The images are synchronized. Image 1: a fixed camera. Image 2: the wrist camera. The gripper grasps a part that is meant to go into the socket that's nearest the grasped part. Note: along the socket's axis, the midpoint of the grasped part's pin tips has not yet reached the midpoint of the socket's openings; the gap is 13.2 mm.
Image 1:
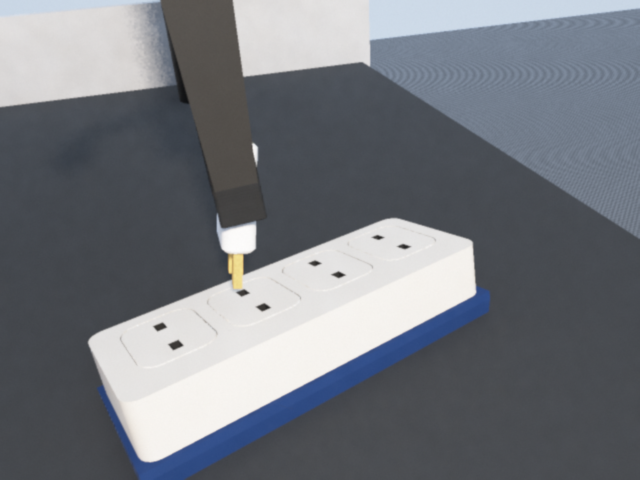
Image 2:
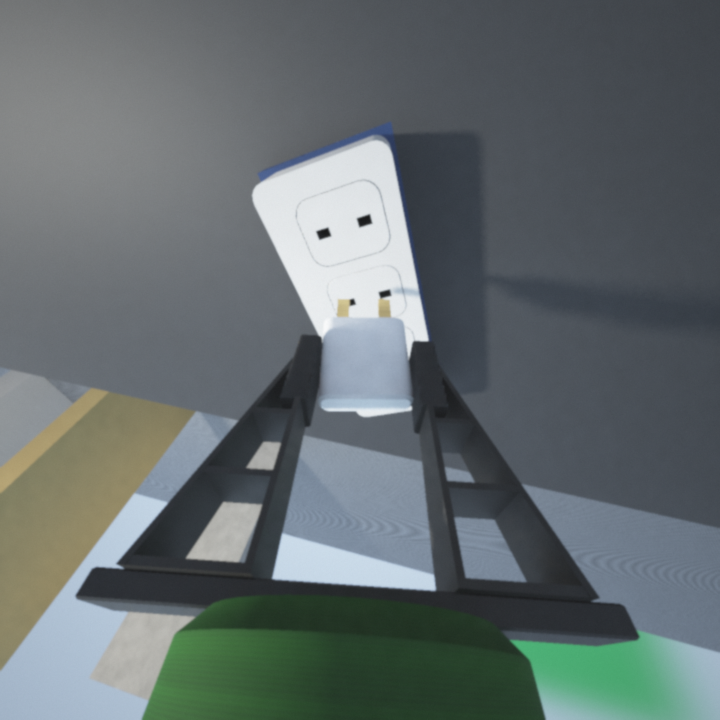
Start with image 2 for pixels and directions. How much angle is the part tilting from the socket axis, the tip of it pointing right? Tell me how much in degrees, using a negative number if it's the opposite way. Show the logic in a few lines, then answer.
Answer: Tip at (363, 301)
50 mm back along its center line: (365, 379)
If it were straight, that would be at (358, 361)
The difference has a component of 8.1 px right
At about 2.29 px/mm, that's 8.1 / 2.29 = 3.5 mm
Its rear end leans asin(3.5 / 50) = 4° that way, so its tip points left
So: -4
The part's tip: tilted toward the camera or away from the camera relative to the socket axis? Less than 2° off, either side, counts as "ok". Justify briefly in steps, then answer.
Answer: If it were straight, the part would be seen about 30° from end-on
It's seen about 44° from end-on
Its rear end leans 44 - 30 = 14° away from the camera, so its tip points toward the camera
So: Toward
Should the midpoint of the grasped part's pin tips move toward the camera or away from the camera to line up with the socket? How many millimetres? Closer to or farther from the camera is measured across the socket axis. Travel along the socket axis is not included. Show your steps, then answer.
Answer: Image 2: tip at (363, 301), socket at (367, 298)
Image 1: tip at (234, 279), socket at (252, 299)
Let g be the gap along the axis, d the offset away from image 2's camera, and s the offset to the right in image 2
s ≈ -1.9 mm
In image 2 it looks 1.5 mm out along the axis: 0.5 g + 0.87 d + 0.01 s = 1.5
In image 1 it looks 11.1 mm out along the axis: 0.9 g + 0.43 s = 11.1
Solving: g = 13.2 mm, d = -5.9 mm
So: Away, 5.9 mm
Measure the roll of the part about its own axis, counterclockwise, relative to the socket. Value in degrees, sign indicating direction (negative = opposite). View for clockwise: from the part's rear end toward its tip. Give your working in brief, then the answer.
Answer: Across its tip, its midline runs from (337, 300) to (389, 301)
Matched to the socket, that would run from (339, 306) to (388, 295)
So it's rolled about 19° clockwise
So: -19
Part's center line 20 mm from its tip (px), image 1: (235, 236)
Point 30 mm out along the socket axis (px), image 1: (239, 241)
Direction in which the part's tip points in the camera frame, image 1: [-0.05, 0.97, 0.25]
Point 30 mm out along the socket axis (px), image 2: (365, 327)
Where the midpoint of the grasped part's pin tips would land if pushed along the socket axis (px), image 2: (364, 289)
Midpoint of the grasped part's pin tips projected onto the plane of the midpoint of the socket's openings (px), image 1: (241, 304)
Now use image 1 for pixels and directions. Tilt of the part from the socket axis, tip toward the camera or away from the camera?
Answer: Toward
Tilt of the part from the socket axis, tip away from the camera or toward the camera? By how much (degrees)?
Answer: Toward, 4°
